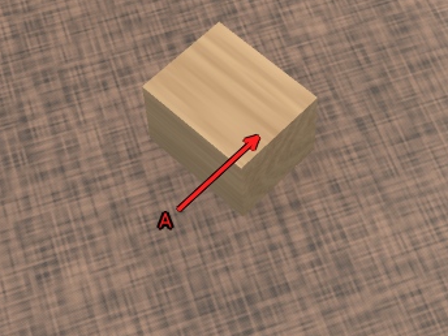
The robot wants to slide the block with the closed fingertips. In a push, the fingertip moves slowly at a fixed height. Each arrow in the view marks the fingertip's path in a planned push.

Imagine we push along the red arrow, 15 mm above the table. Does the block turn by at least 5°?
Yes
